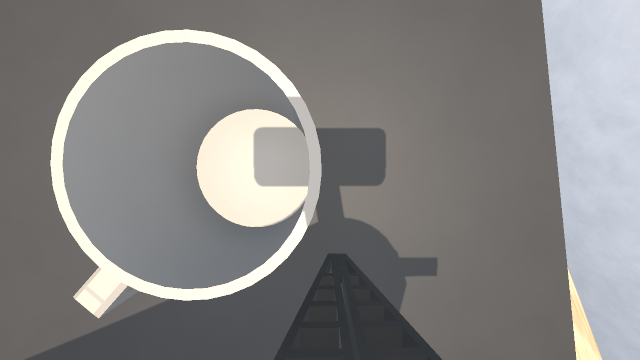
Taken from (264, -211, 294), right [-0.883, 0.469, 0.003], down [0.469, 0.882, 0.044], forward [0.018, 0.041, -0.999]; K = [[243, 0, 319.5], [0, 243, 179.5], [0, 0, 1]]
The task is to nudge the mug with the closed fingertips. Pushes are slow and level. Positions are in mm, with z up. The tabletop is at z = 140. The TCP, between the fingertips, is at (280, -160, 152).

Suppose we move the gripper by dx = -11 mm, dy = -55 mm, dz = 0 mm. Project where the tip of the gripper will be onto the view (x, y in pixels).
(309, 166)

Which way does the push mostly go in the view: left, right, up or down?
up

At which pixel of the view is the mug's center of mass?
(231, 177)

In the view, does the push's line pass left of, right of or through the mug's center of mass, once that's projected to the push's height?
Right of it

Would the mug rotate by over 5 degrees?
Yes.

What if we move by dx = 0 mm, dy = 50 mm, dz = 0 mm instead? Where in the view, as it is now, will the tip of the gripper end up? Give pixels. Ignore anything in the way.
(375, 330)

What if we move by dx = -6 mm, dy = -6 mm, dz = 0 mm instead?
(341, 244)

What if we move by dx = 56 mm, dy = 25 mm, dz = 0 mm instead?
(273, 337)
